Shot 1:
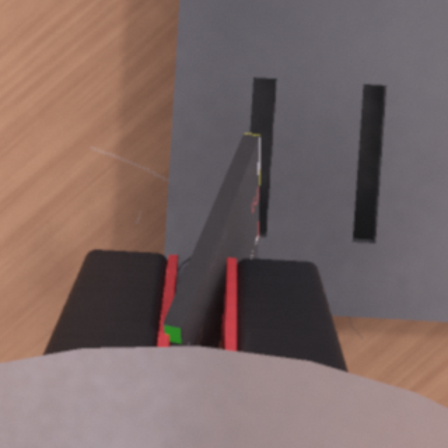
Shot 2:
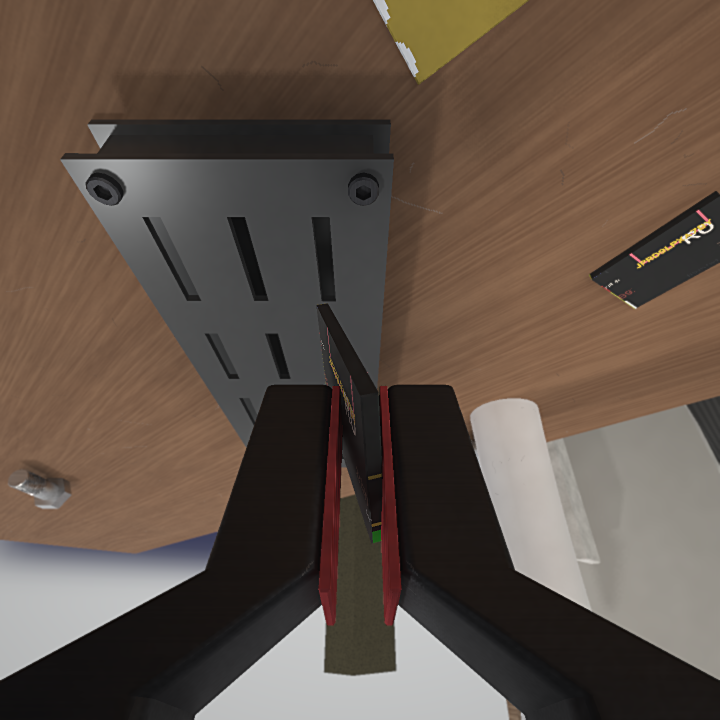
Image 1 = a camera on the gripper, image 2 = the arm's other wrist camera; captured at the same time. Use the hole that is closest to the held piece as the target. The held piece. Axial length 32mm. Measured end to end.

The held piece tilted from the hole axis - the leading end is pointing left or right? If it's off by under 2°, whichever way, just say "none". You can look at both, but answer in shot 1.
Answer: Right

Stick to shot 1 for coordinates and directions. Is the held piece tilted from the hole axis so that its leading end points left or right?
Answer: Right

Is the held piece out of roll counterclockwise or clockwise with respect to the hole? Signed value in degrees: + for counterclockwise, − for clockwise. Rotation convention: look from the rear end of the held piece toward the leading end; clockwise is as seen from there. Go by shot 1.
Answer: 0.0

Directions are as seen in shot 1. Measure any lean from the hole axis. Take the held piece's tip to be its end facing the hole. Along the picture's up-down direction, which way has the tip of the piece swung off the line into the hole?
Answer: Upward

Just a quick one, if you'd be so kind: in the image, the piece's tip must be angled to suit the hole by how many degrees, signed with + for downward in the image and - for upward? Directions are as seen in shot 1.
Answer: +27.4°

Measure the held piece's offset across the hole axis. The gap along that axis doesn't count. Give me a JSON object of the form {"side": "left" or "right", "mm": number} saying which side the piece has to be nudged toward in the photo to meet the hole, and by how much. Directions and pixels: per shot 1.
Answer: {"side": "right", "mm": 2.2}

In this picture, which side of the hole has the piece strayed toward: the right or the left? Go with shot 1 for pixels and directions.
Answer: It has strayed toward the left.

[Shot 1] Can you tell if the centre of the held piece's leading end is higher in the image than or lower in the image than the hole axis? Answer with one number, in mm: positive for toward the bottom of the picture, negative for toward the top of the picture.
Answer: 0.5
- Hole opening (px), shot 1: (260, 157)
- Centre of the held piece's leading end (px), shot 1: (251, 204)
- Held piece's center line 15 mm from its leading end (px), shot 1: (220, 286)
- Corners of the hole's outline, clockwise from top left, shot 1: (253, 77), (277, 78), (266, 237), (243, 235)
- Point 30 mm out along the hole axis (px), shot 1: (268, 203)
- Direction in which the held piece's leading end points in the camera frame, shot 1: [0.26, -0.50, 0.82]
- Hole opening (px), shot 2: (325, 264)
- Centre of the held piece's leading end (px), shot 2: (328, 362)
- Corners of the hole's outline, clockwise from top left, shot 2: (311, 217), (329, 217), (335, 301), (321, 301)
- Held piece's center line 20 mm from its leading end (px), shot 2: (352, 421)
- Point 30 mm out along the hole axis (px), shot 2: (317, 372)
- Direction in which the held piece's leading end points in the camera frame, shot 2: [-0.25, -0.43, 0.87]
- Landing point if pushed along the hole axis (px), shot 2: (334, 261)
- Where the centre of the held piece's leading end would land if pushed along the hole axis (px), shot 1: (246, 160)

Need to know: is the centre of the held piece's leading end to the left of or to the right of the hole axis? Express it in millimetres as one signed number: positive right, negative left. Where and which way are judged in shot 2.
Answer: 2.1
